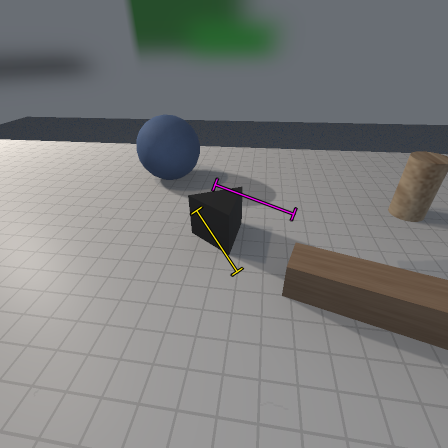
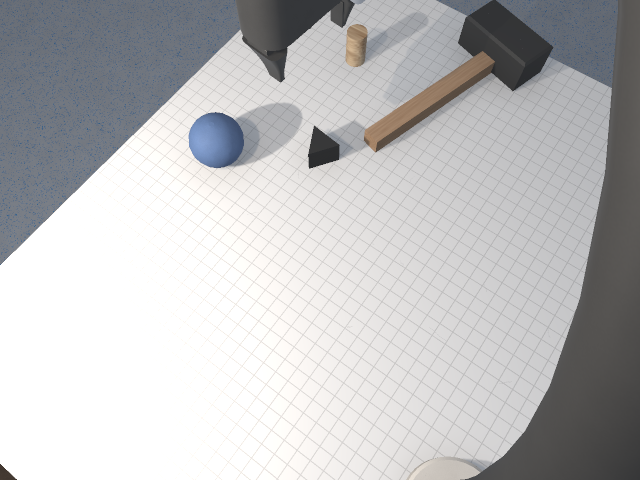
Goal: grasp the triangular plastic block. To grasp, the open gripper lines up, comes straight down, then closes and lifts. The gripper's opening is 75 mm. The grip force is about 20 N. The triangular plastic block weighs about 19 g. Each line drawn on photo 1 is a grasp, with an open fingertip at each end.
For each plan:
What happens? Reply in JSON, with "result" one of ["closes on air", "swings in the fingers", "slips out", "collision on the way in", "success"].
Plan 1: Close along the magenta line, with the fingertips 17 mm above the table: {"result": "closes on air"}
